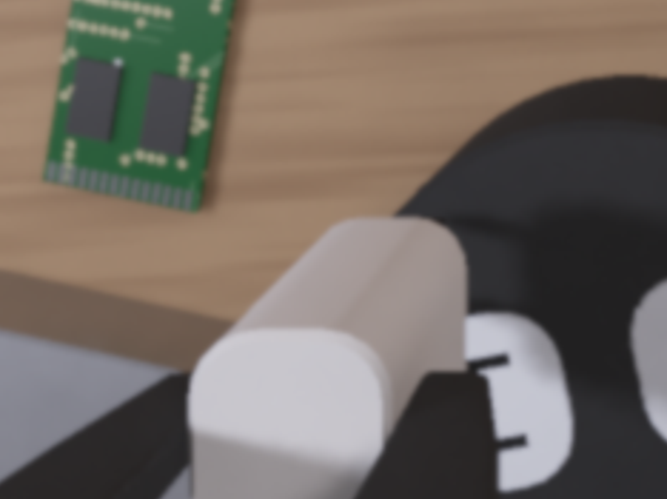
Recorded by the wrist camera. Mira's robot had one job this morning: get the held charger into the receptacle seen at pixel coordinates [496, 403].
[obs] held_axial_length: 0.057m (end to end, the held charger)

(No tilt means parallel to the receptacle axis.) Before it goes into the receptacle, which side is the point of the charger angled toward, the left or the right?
It's angled toward the left.

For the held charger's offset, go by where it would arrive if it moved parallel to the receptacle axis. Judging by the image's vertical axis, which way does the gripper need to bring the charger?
Down

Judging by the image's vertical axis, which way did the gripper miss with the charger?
Up

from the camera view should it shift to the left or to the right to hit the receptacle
to the right

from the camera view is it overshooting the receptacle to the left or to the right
to the left

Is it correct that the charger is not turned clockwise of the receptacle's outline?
No

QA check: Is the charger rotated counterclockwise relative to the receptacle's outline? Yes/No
No

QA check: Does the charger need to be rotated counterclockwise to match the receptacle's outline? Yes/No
Yes
